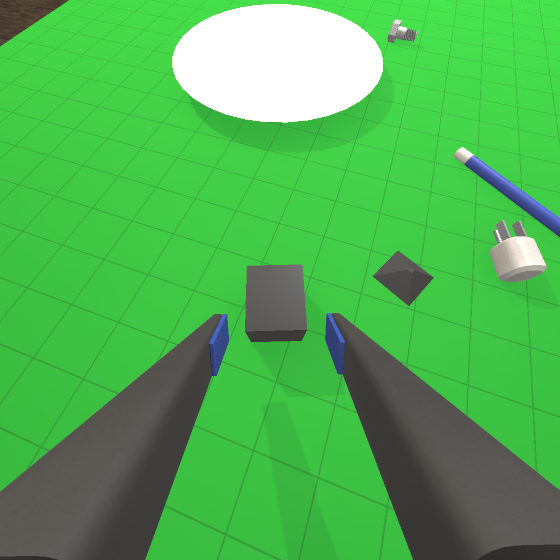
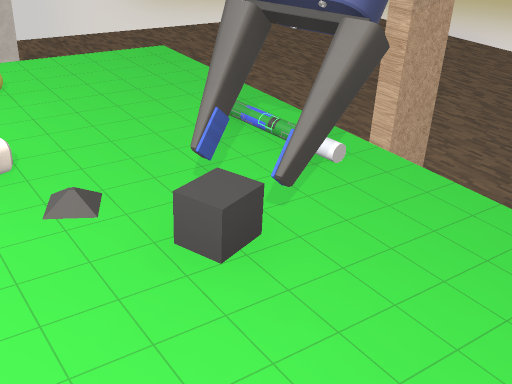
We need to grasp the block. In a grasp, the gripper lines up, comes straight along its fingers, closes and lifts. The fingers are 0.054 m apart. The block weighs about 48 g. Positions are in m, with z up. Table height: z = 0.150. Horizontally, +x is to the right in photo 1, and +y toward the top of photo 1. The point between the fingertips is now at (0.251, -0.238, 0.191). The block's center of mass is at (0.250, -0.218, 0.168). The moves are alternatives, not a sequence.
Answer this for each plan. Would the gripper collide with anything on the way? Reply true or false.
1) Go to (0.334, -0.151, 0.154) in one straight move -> true
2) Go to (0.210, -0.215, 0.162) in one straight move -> true
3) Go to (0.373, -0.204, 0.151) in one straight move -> true
